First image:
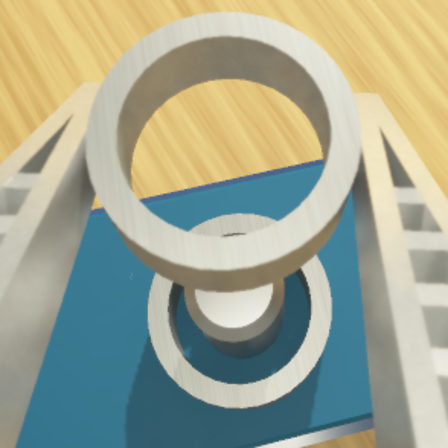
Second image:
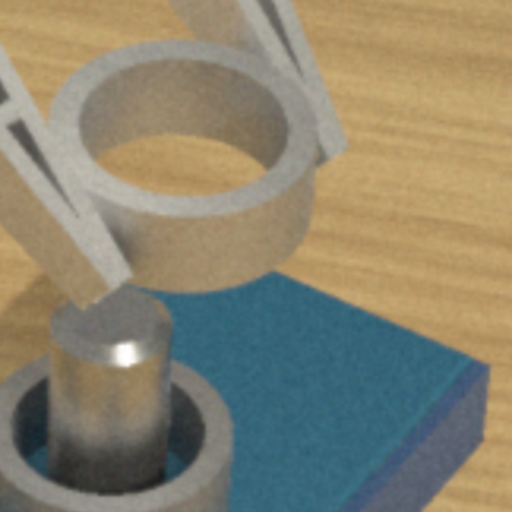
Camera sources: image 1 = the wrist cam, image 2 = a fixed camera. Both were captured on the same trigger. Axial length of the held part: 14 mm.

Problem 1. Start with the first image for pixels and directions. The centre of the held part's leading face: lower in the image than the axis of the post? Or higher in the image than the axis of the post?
higher
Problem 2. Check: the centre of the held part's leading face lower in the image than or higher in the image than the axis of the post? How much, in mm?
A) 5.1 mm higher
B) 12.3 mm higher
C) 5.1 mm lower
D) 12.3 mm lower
B
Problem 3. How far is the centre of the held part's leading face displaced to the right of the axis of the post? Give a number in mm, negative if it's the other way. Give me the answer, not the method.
0.3
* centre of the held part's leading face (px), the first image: (227, 165)
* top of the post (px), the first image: (233, 286)
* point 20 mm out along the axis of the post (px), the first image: (226, 262)
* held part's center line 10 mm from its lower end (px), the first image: (225, 139)
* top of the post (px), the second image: (111, 314)
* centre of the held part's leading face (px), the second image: (178, 203)
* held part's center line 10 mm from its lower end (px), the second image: (182, 147)
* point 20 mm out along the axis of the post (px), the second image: (115, 204)
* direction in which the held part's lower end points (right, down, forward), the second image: [-0.01, 0.78, 0.63]
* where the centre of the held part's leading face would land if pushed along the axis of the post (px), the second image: (171, 358)
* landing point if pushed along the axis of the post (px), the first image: (237, 214)
